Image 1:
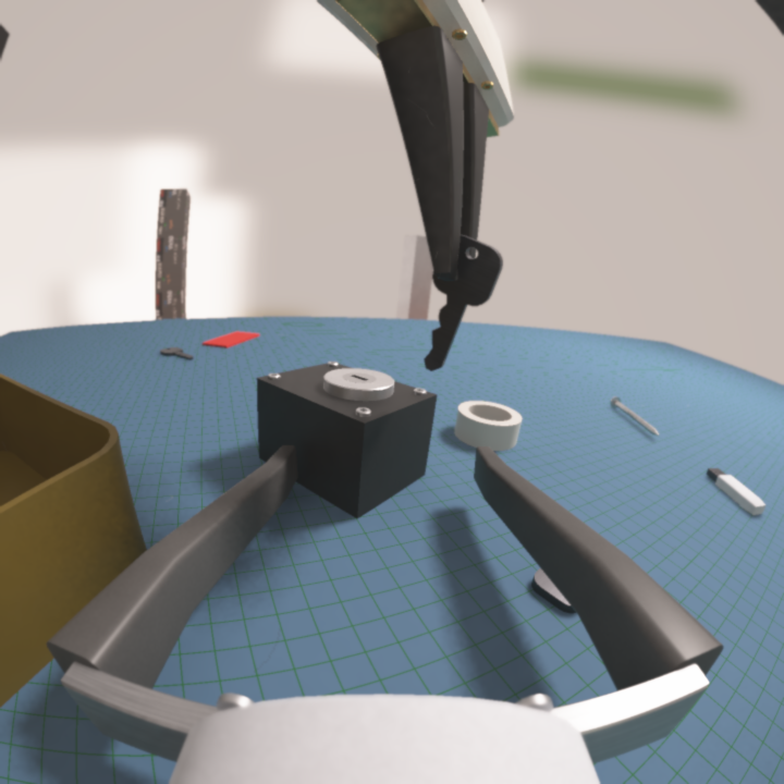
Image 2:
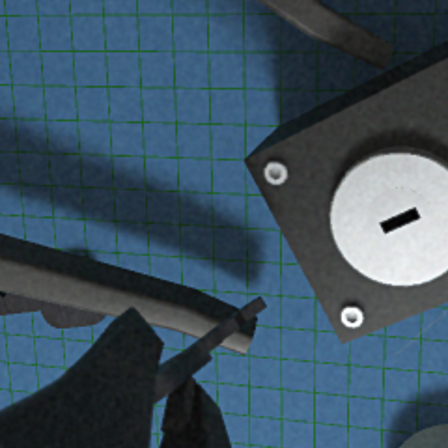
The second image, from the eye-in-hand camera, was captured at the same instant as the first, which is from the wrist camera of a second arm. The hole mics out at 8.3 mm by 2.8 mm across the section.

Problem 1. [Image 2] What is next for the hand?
Swing the held part's rear end 16° to the right and 9° nearer to the camera, pivoting on its tip. Roll it 9° clockwise, as seen from its rear end. Shift the held part 20.5 mm to the right and 24.4 mm nearer to the camera. Then guide it straight in.
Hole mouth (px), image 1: [359, 377]
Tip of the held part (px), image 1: [429, 368]
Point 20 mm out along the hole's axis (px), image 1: [363, 330]
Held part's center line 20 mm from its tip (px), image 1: [448, 320]
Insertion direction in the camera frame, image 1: [-0.10, 0.94, 0.33]
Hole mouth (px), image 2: [399, 220]
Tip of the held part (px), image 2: [259, 303]
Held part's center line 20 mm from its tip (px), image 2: [207, 343]
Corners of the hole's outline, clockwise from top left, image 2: [378, 222], [415, 206], [421, 218], [384, 234]
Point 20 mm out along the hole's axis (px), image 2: [393, 251]
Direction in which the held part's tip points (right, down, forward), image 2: [0.53, -0.29, 0.80]
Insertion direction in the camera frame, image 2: [0.24, -0.27, 0.93]
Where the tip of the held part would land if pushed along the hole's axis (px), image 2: [270, 283]
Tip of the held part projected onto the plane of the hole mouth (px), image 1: [425, 398]
